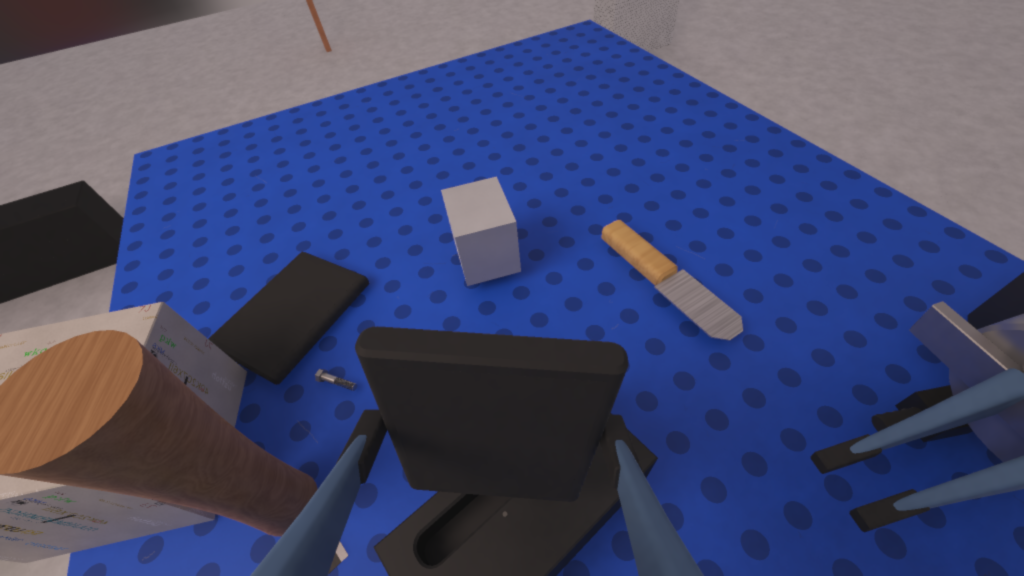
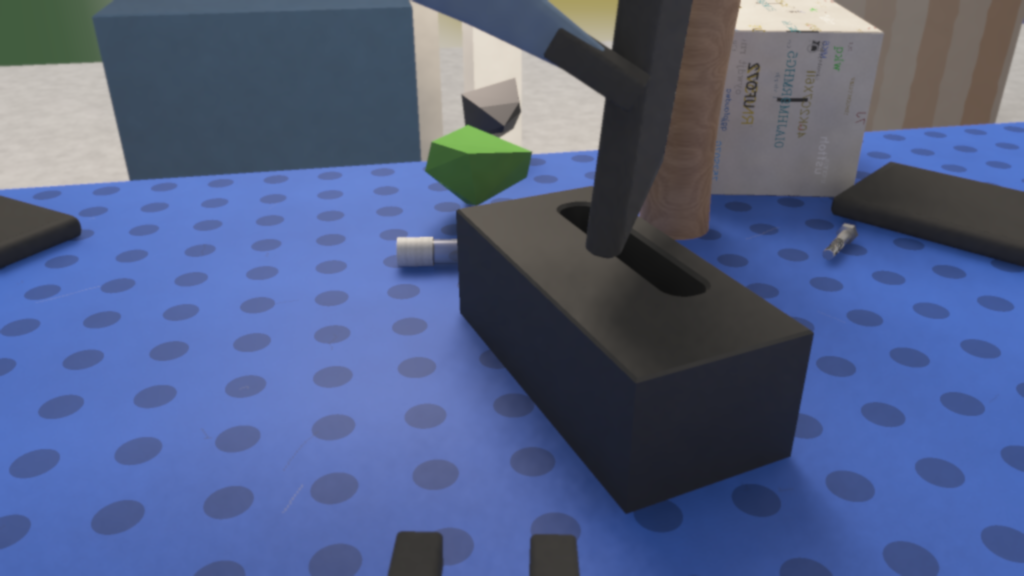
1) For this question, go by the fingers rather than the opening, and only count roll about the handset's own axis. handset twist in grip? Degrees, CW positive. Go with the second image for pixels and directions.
+3°
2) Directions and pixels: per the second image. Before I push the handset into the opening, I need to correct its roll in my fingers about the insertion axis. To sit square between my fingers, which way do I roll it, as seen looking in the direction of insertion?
Counterclockwise
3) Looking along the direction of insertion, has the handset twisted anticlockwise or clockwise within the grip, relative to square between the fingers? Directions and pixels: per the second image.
clockwise
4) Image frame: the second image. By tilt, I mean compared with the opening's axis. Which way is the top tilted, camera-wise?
Toward the camera.
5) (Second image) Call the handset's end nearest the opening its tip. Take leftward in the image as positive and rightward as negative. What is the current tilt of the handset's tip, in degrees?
5°
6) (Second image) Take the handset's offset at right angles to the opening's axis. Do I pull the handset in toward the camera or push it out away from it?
Push it out away from the camera, 3.8 mm.
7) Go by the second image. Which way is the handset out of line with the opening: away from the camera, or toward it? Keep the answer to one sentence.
It is out of line toward the camera.
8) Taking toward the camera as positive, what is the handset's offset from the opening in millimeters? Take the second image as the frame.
3.8 mm
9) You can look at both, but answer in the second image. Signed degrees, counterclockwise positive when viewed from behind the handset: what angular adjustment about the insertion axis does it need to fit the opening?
+44
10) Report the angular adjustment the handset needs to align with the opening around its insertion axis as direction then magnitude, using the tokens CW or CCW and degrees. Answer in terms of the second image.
CCW 44
